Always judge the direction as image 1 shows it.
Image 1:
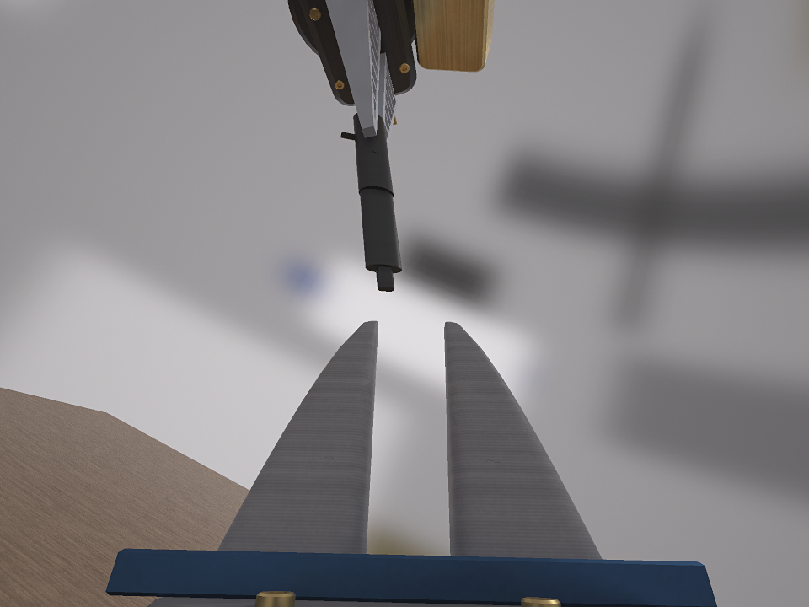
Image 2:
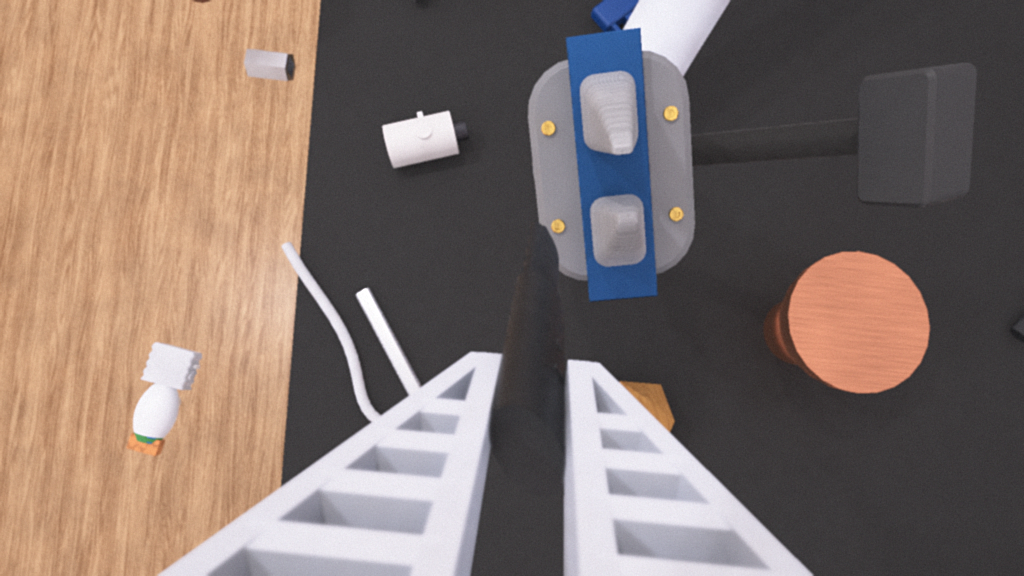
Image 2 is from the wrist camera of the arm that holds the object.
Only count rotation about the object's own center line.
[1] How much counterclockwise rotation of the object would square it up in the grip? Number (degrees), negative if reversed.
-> +29

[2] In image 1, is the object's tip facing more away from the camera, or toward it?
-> toward
